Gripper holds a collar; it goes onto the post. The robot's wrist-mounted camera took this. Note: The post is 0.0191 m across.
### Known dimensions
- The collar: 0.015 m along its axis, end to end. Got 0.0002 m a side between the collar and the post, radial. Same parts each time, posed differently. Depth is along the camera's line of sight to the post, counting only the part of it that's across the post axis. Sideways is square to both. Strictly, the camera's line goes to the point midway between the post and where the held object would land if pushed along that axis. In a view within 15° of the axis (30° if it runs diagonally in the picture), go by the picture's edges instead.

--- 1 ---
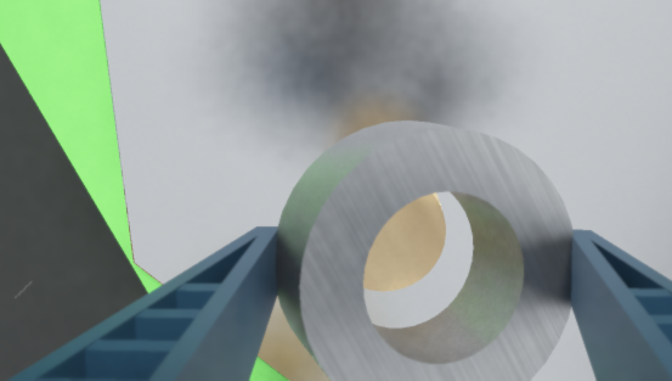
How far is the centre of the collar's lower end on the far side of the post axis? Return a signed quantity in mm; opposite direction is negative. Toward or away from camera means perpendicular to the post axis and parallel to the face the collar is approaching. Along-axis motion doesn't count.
-4

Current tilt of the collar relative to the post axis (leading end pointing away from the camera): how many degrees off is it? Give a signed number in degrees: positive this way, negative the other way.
+4

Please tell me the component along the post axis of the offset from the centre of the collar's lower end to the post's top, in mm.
24 mm

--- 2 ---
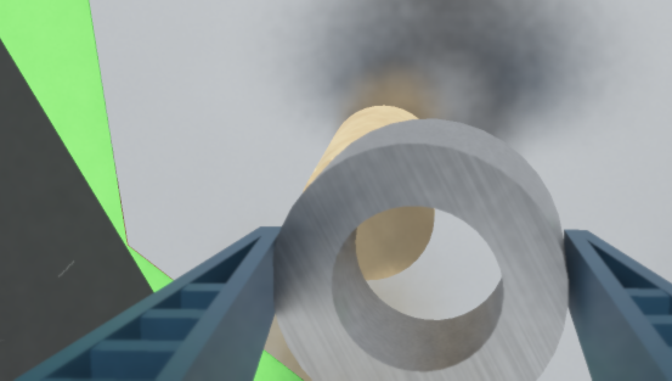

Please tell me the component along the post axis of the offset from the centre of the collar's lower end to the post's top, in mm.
11 mm

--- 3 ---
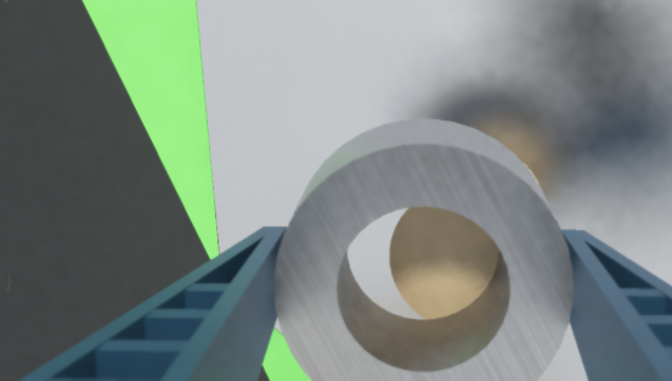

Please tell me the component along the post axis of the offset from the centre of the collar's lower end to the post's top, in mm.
3 mm

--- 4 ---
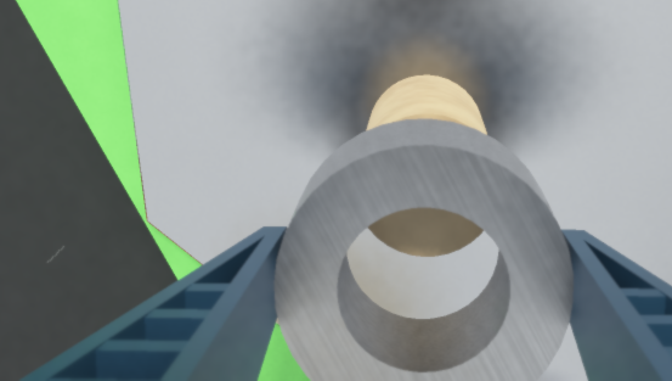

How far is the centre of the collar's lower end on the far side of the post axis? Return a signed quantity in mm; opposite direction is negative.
+7

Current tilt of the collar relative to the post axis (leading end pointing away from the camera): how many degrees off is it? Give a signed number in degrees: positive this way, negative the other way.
-1

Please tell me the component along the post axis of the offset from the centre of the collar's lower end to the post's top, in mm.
2 mm

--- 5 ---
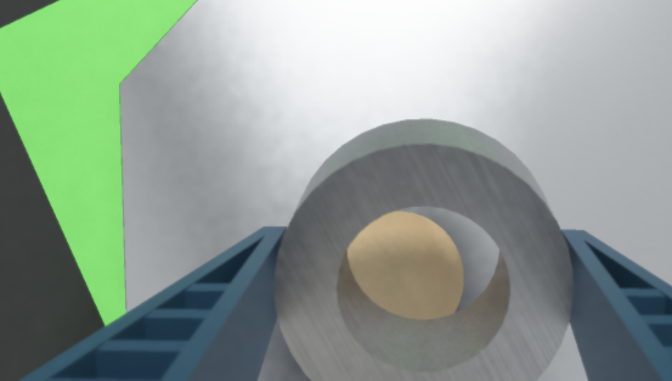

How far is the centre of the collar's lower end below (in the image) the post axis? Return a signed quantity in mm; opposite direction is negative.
-4

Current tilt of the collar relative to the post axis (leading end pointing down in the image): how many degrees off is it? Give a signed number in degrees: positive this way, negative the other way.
-20

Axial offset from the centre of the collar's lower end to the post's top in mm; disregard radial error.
Can't tell exactly from nearly end-on: roughly 11 to 26 mm. A side view would help.
